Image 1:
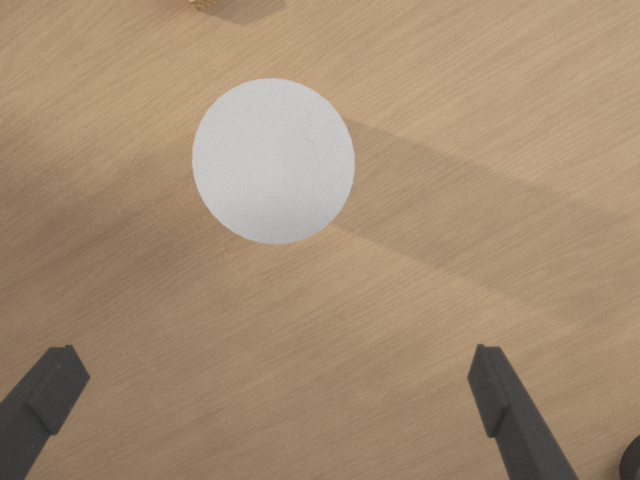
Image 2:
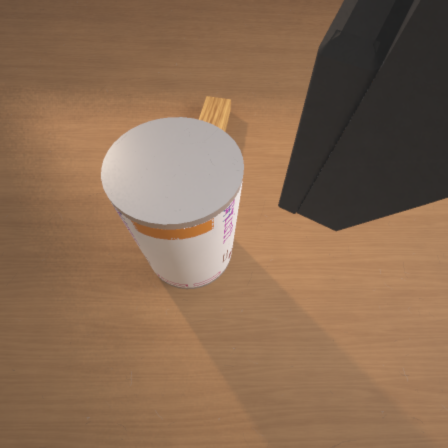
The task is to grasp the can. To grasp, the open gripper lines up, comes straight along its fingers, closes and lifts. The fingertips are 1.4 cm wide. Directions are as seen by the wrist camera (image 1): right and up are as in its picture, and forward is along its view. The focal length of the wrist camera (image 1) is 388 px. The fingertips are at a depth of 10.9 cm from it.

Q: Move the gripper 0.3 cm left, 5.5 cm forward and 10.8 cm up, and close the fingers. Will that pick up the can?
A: No.

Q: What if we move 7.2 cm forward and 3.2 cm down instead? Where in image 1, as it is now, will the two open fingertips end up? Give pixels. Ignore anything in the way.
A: (176, 382) and (410, 382)

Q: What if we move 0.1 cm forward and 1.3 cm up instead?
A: (85, 315) and (469, 314)

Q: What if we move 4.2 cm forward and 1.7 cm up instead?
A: (148, 283) and (428, 281)

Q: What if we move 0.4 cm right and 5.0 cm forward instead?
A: (166, 323) and (433, 322)
